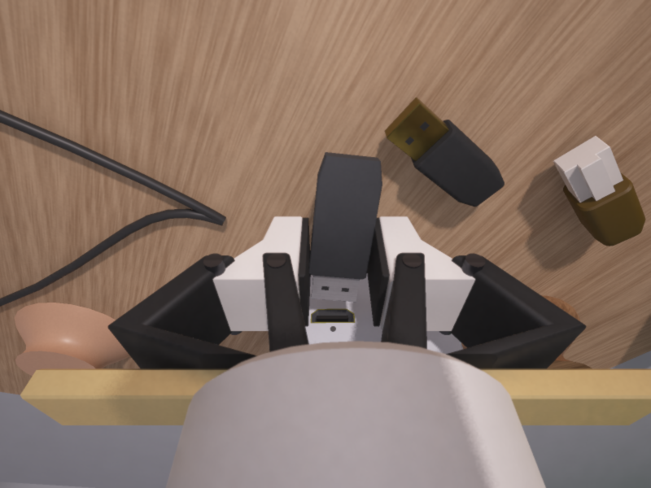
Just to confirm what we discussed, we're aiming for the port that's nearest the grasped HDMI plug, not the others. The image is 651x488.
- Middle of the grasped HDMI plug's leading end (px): (333, 296)
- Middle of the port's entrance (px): (332, 315)
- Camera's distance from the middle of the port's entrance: 12.2 cm
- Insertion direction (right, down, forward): [0.00, 0.72, 0.69]
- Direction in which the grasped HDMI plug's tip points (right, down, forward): [-0.11, 0.91, 0.40]
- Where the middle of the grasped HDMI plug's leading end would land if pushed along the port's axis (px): (332, 322)
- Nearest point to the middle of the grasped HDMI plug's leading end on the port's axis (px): (333, 290)
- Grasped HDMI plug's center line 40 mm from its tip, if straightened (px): (336, 192)

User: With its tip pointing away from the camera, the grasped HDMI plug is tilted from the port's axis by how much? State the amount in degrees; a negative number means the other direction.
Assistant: -20

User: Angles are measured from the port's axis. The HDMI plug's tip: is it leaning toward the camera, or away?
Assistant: toward

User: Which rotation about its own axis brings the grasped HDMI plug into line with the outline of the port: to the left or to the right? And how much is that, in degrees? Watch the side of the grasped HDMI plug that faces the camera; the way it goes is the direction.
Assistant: Right, 1°

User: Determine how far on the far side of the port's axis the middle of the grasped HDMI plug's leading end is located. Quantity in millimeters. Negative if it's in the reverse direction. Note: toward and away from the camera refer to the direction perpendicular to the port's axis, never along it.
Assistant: -3

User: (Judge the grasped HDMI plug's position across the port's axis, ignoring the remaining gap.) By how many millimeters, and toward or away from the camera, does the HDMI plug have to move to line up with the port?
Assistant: 3 mm away from the camera.

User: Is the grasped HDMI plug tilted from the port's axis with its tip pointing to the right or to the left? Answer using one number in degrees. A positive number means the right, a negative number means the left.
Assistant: -5

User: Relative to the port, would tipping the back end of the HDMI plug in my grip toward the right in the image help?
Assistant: No
